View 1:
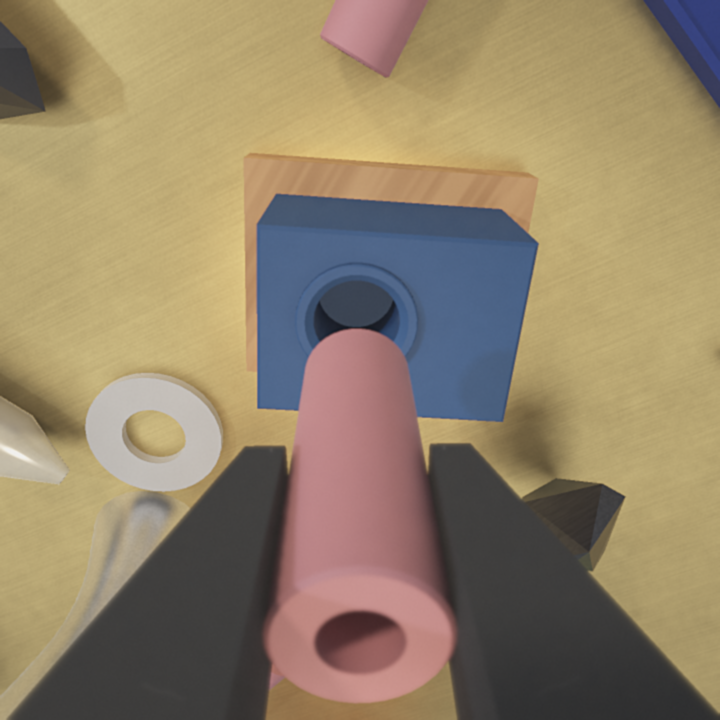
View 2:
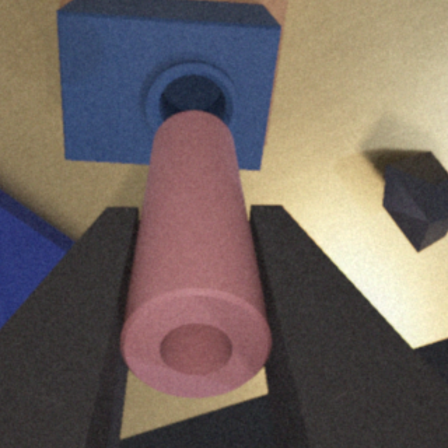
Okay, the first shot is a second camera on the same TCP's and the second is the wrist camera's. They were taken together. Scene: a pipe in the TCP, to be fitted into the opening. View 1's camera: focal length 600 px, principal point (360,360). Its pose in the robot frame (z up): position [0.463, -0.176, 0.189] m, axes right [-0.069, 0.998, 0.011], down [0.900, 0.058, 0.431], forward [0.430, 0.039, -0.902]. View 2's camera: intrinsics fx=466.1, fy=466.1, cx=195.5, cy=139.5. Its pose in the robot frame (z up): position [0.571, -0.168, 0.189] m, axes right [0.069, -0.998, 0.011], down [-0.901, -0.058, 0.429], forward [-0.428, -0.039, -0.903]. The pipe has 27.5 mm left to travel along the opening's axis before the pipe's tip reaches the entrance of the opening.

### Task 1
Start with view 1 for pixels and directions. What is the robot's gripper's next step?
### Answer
It's lined up and straight, so slide it straight in.

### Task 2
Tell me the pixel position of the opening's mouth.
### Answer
(356,324)

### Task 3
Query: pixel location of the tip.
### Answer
(356,376)

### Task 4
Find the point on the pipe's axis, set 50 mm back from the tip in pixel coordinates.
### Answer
(359,559)

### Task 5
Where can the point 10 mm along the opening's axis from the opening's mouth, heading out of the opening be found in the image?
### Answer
(356,341)

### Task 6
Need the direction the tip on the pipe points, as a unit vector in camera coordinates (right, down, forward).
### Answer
[-0.01, -0.43, 0.90]

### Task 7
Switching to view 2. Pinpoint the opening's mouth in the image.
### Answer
(192,109)

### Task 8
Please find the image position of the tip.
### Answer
(193,148)

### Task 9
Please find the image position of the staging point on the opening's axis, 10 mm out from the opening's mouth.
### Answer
(192,121)

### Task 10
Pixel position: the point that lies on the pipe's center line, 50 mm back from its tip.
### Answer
(195,286)

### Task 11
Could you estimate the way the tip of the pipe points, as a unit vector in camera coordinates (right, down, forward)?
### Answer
[-0.01, -0.43, 0.90]

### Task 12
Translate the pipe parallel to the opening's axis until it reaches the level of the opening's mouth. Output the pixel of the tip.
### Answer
(192,109)

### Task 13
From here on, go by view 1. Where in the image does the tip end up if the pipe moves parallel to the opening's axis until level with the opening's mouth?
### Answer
(356,325)

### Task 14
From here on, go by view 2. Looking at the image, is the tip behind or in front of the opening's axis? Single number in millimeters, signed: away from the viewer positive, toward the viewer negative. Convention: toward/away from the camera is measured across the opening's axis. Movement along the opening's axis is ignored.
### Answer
0

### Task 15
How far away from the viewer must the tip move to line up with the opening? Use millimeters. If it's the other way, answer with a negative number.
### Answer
0
